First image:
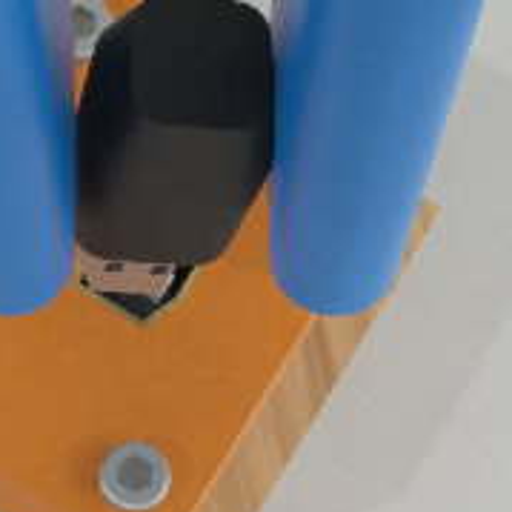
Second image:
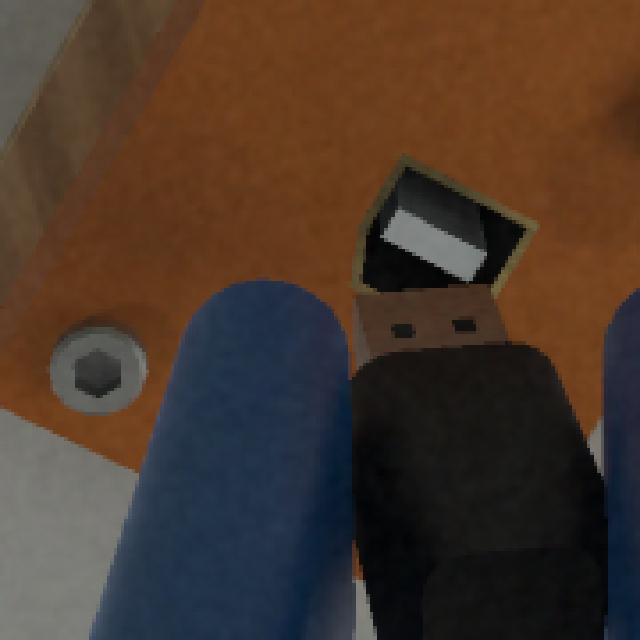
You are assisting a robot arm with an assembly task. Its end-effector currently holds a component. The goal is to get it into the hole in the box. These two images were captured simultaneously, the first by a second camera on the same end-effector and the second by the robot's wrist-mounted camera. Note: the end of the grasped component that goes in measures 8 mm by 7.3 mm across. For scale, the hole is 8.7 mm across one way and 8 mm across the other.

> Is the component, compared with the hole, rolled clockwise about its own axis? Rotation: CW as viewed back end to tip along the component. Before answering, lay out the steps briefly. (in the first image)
Across its tip, its midline runs from [75, 245] to [175, 252]
Matched to the hole, that would run from [83, 221] to [168, 276]
So it's rolled about 31° counterclockwise
Answer: no

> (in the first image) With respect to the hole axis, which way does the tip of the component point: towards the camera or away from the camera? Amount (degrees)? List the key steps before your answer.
Tip at [126, 249]
30 mm back along its center line: [196, 77]
If it were straight, that would be at [154, 63]
The difference has a component of 5.2 px towards the camera
At about 15.09 px/mm, that's 5.2 / 15.09 = 0.3 mm
Its back end leans asin(0.3 / 30) = 1° that way, so its tip points away from the camera
Answer: away, 1°

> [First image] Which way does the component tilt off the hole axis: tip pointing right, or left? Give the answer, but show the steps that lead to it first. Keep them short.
Tip at [126, 249]
30 mm back along its center line: [196, 77]
If it were straight, that would be at [154, 63]
The difference has a component of 43.4 px right
At about 16.12 px/mm, that's 43.4 / 16.12 = 2.7 mm
Its back end leans asin(2.7 / 30) = 5° that way, so its tip points left
Answer: left

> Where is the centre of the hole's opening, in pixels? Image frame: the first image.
[135, 263]

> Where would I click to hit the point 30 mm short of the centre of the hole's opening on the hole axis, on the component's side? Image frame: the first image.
[164, 96]

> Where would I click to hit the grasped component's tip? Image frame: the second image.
[421, 344]

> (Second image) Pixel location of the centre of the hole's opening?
[434, 250]

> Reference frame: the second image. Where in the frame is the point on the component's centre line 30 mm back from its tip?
[505, 606]

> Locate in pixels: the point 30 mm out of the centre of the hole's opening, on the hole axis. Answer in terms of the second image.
[467, 468]

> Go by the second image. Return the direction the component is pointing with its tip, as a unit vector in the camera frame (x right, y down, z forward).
[-0.20, -0.23, 0.95]

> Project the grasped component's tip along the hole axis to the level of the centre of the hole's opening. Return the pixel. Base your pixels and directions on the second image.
[414, 286]

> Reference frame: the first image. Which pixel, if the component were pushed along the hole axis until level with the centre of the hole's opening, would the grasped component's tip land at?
[119, 289]

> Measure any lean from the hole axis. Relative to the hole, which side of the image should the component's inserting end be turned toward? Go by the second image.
Right

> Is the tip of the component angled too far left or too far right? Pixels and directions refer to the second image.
Too far left
